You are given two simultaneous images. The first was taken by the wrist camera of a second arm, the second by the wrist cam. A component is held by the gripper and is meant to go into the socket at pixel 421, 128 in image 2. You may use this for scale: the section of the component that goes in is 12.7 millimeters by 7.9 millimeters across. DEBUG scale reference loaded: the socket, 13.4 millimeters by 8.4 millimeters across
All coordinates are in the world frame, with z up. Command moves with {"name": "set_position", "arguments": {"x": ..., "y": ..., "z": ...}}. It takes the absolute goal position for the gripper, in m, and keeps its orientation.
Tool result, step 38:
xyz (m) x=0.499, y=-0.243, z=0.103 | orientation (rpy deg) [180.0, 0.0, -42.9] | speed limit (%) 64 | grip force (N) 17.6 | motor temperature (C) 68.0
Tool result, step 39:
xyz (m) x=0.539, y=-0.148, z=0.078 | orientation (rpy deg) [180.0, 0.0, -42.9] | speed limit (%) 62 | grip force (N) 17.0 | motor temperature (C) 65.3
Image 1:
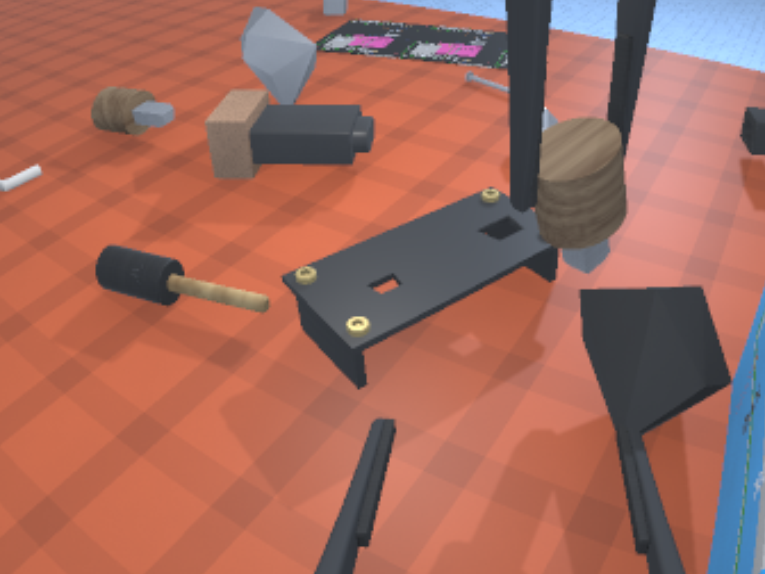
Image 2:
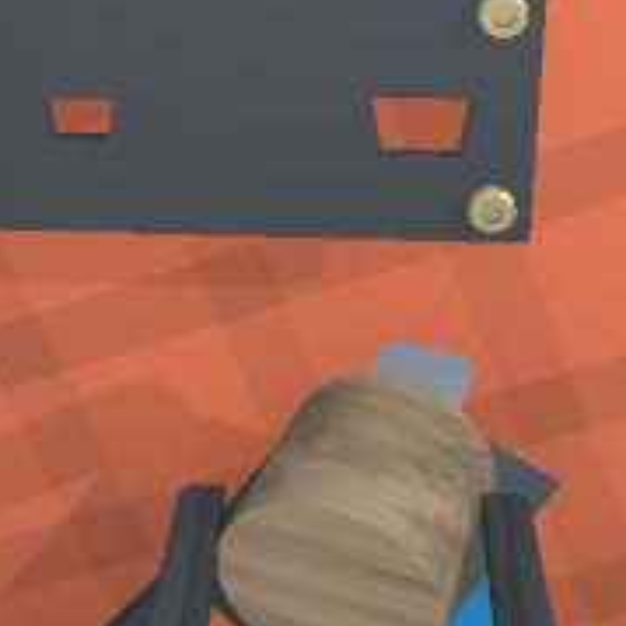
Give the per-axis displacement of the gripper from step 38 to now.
x=0.040, y=0.095, z=-0.025

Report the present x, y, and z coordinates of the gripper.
x=0.539, y=-0.148, z=0.078
